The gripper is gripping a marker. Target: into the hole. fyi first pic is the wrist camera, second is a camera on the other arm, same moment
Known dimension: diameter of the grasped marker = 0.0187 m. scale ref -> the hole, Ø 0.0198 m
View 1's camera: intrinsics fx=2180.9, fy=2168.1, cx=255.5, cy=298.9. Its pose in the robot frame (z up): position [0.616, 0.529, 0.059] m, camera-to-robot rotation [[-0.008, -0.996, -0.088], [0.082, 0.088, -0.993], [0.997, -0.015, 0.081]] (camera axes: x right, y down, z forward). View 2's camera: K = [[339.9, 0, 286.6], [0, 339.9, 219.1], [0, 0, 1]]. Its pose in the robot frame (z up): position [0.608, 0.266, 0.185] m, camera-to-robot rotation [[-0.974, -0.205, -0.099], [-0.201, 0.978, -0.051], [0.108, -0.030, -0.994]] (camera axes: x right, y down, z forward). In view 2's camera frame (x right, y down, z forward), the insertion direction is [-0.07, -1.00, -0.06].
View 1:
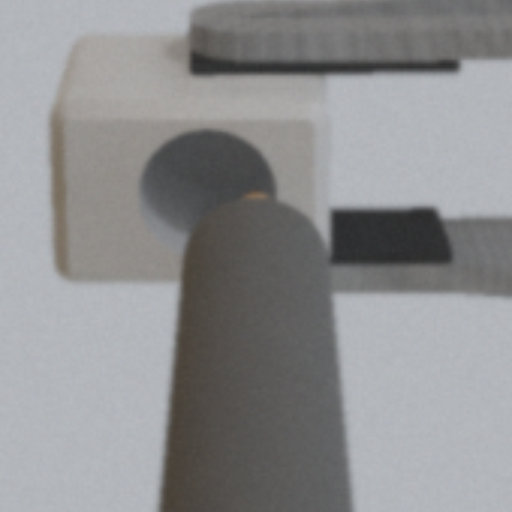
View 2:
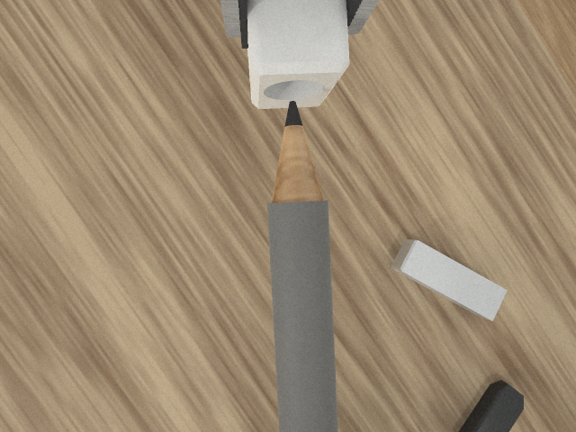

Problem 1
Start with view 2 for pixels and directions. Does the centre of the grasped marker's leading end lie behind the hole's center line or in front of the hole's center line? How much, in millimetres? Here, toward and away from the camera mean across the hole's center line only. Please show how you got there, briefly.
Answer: View 2: leading end at (292, 101), hole at (294, 91)
View 1: leading end at (255, 196), hole at (207, 195)
Let g be the gap along the axis, d the offset away from view 2's camera, and s the offset to the right in view 2
s ≈ -0.7 mm
In view 2 it looks 3.0 mm out along the axis: 0.96 g + 0.29 d = 3.0
In view 1 it looks 6.7 mm across the axis (right is positive): -0.98 d + 0.22 s = 6.7
Solving: g = 5.2 mm, d = -7.0 mm
So: In front, 7.0 mm

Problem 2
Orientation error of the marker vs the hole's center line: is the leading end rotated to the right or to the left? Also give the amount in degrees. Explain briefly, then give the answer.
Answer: Leading end at (292, 101)
50 mm back along its center line: (300, 265)
If it were straight, that would be at (303, 265)
The difference has a component of 2.7 px to the left
At about 3.22 px/mm, that's 2.7 / 3.22 = 0.8 mm
Its back end leans asin(0.8 / 50) = 1° that way, so its leading end points to the right
So: Right, 1 degree

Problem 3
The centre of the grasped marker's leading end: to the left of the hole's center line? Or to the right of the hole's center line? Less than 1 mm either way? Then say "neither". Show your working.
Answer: Leading end at (292, 101), hole at (294, 91)
Gap along the axis ≈ 5.3 mm
Pushed straight in, it lands at (291, 83)
Its miss has a component of 2.2 px to the left
Scale that way ≈ 3.21 px/mm
Offset = 2.2 / 3.21 = 0.7 mm
So: neither
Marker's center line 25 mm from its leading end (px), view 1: (255, 254)
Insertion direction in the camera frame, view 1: [0.00, -0.36, 0.93]
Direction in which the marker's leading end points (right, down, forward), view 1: [0.00, -0.34, 0.94]
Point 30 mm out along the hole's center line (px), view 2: (300, 184)
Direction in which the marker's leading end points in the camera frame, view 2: [-0.05, -1.00, -0.06]
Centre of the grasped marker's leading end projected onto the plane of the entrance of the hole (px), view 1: (256, 184)

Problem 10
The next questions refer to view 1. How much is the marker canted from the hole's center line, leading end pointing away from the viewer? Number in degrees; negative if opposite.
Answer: 1
